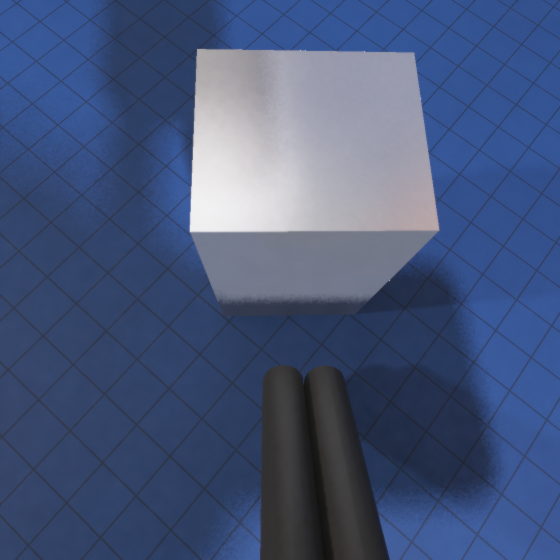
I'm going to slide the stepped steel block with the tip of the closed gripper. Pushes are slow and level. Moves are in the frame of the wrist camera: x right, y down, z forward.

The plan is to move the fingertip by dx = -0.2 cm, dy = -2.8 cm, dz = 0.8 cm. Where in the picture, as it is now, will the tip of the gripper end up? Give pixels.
(293, 274)

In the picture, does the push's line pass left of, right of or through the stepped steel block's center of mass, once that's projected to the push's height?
Through it

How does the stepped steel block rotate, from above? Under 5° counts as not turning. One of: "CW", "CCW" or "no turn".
no turn
